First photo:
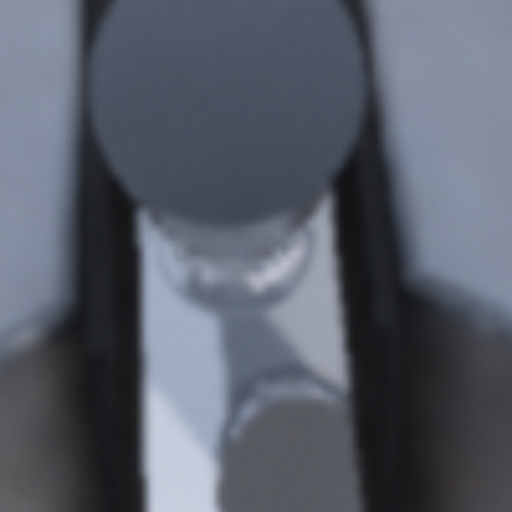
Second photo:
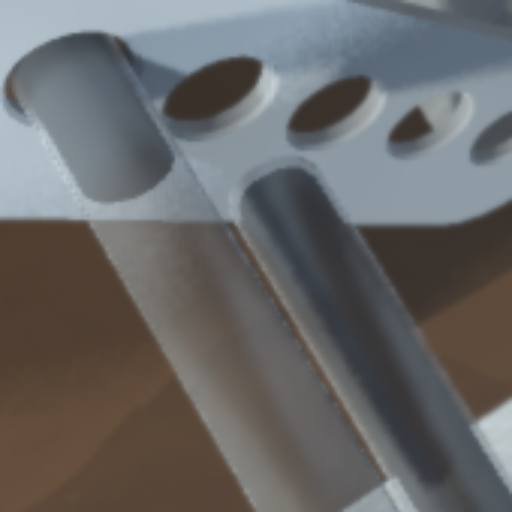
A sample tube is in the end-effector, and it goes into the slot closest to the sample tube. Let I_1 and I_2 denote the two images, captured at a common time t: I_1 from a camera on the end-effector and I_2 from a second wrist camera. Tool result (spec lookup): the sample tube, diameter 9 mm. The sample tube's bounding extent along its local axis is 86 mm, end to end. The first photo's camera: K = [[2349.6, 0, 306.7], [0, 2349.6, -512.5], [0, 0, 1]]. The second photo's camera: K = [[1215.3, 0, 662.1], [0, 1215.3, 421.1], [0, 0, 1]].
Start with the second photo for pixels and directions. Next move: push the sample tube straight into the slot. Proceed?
Yes. It's lined up and straight, so guide it straight in.
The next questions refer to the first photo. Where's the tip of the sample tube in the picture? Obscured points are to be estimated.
(236, 224)
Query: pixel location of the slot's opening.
(234, 232)
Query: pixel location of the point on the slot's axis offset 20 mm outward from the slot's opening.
(230, 217)
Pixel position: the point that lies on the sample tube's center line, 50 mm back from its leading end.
(232, 167)
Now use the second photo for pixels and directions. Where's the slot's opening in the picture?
(220, 100)
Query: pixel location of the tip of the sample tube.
(270, 184)
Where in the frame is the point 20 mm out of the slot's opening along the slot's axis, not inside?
(327, 272)
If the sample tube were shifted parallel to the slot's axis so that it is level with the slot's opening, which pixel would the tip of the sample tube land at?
(219, 101)
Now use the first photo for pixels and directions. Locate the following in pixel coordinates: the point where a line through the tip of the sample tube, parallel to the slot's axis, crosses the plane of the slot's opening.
(237, 231)
